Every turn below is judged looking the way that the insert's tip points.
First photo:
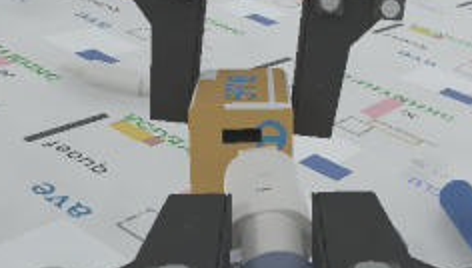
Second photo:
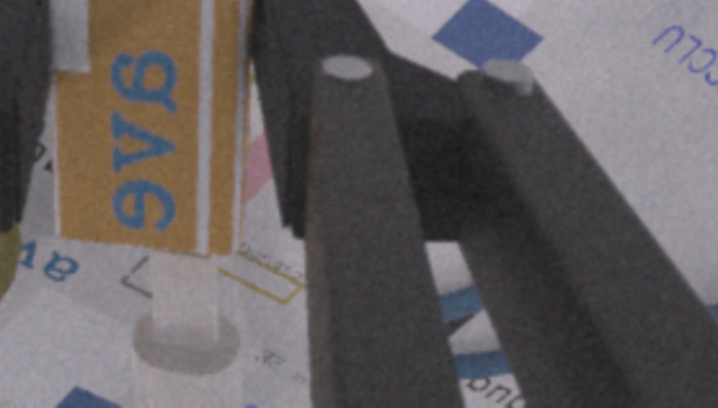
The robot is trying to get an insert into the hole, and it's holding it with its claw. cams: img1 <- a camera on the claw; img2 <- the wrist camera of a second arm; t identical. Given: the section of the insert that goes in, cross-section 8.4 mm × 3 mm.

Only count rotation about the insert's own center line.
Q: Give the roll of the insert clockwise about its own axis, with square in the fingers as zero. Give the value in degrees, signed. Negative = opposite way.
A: -6
